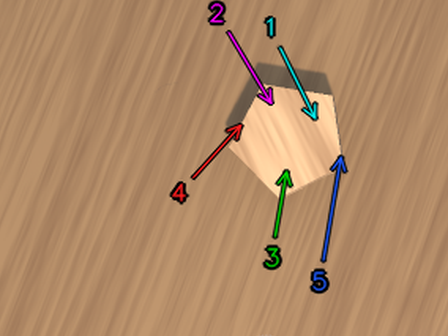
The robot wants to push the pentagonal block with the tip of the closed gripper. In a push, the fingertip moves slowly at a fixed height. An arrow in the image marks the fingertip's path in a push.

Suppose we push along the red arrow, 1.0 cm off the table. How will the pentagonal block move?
It slides, and turns clockwise by about 20° (seen from above).
